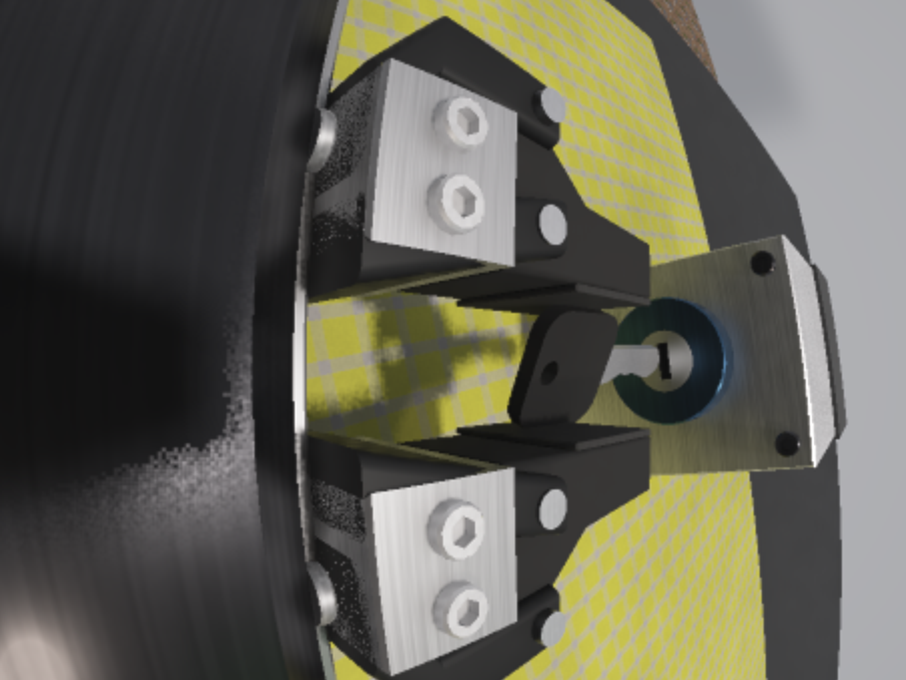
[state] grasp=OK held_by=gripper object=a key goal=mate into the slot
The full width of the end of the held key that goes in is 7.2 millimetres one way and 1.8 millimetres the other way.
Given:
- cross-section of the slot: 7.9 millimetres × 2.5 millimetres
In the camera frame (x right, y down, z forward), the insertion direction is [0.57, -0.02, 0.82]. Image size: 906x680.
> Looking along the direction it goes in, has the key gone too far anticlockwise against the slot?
No
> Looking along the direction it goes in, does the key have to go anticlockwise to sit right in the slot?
Yes
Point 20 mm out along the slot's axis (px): (619, 362)
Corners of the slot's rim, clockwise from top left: (656, 343), (666, 342), (671, 378), (661, 380)
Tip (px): (654, 362)
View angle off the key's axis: 26 deg
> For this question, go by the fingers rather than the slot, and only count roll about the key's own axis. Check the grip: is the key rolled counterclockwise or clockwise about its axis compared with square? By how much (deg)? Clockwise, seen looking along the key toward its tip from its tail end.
24 deg clockwise
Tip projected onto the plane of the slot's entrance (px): (658, 362)
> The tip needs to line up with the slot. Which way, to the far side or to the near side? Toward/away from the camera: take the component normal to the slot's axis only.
Near side
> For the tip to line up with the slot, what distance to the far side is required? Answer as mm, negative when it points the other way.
-1.4
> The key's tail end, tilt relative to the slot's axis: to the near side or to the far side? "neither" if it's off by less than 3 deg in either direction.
neither
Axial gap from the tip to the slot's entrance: 1.9 mm
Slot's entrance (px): (664, 361)
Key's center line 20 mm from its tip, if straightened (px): (607, 363)
